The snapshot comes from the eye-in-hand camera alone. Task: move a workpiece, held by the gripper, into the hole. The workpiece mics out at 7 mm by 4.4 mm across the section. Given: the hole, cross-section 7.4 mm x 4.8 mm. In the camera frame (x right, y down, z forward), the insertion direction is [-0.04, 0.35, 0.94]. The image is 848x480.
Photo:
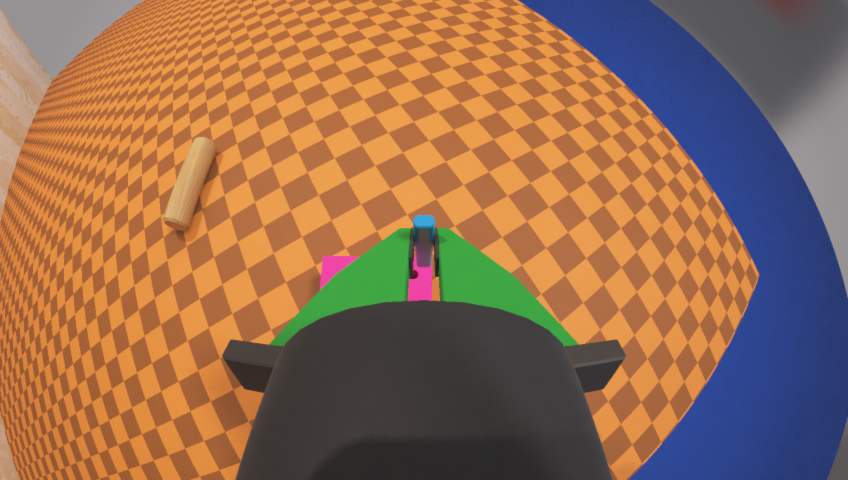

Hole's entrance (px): (410, 274)
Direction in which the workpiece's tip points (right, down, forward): [0.00, 0.35, 0.94]
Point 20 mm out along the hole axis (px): (410, 263)

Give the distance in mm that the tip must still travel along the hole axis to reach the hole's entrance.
Unclear from nearly end-on: about 10 to 26 mm. A look from the side would help.
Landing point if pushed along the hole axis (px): (423, 270)

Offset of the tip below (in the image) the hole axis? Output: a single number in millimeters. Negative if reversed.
-1.9

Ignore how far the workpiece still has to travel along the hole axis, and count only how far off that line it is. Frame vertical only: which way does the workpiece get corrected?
Toward the bottom

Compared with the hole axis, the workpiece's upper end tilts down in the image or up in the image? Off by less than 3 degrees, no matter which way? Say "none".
none

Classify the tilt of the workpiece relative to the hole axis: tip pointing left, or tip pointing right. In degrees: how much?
Right, 2.0 degrees
